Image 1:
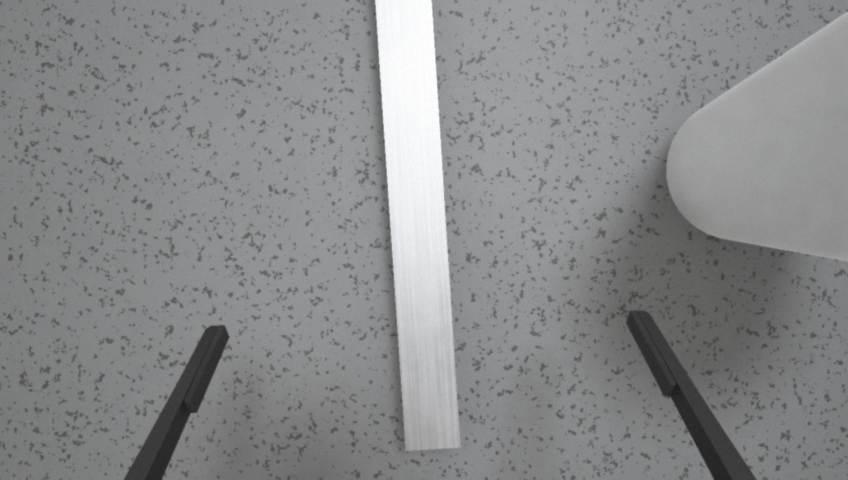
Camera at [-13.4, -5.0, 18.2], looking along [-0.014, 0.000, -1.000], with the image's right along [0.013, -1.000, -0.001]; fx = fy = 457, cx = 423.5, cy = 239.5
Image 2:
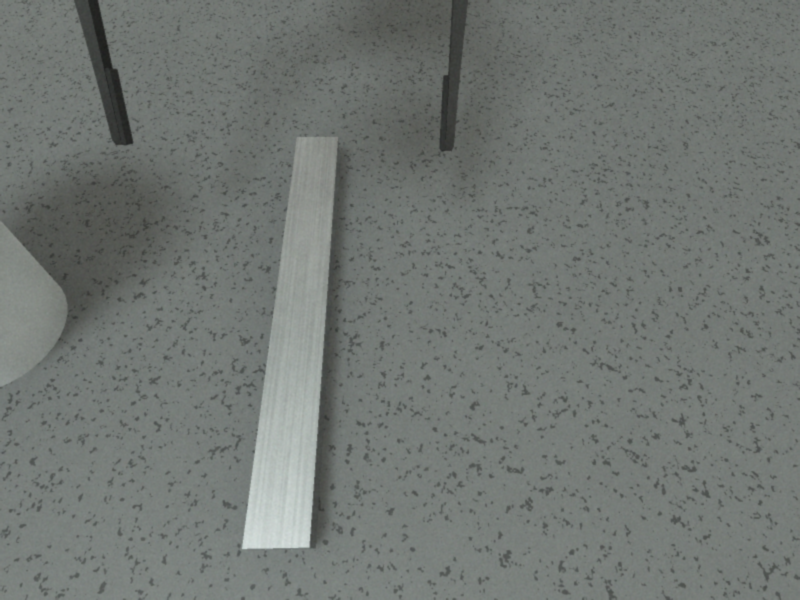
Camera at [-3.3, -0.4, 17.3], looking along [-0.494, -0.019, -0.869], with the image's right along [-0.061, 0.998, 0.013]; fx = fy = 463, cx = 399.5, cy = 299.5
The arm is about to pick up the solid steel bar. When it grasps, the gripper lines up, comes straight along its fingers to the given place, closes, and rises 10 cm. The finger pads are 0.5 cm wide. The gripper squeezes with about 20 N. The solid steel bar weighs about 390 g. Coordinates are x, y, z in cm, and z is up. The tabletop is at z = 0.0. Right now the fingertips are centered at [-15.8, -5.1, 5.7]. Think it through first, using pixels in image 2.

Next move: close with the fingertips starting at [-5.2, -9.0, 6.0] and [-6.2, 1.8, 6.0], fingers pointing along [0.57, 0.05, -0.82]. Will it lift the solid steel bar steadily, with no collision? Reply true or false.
Open fingertips: [35, 444] and [494, 434]
Their height above the table: 6.0 cm
Way in: clear.
Between the pads: nothing. They close 7.8 cm to the side of it.
Answer: false
